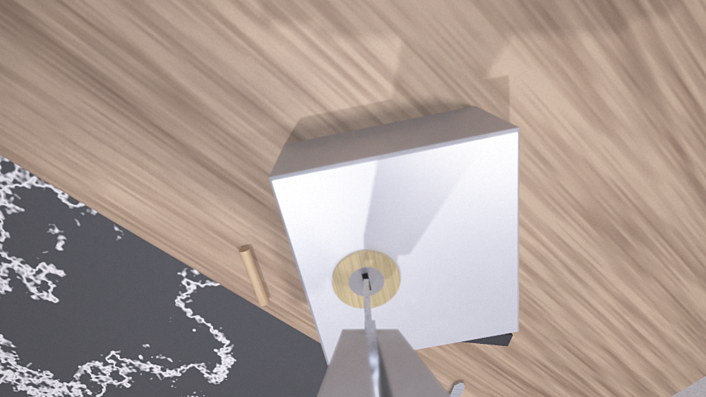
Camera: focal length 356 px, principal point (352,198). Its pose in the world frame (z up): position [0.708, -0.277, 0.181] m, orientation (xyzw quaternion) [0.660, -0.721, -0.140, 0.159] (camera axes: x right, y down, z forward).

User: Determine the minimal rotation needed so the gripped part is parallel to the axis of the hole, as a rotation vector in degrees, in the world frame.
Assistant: [2, -5, 0]
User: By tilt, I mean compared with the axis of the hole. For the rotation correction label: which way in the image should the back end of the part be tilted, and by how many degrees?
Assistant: Right, 2°
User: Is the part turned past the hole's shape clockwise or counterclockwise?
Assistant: clockwise
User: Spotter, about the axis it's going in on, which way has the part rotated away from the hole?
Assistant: Clockwise
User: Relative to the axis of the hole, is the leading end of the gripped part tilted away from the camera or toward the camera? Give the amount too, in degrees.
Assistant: 6° away
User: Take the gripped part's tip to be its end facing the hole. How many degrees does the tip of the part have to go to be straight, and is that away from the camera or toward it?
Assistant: 6°, toward the camera
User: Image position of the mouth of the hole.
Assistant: (366,281)
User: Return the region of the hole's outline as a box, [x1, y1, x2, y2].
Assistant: [361, 272, 371, 291]
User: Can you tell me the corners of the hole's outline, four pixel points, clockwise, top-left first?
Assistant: (361,273), (367,272), (371,289), (365,291)
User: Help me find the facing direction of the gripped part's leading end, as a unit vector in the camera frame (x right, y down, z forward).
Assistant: [0.00, -0.33, 0.94]
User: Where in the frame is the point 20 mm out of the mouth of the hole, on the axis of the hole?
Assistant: (371,319)
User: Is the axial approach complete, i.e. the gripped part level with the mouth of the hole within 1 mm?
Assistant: Yes
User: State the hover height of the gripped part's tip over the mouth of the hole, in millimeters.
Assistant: 0.3
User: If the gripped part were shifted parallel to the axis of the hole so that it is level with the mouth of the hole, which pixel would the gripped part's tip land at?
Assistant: (365,283)
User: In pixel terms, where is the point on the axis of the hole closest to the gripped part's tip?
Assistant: (366,282)
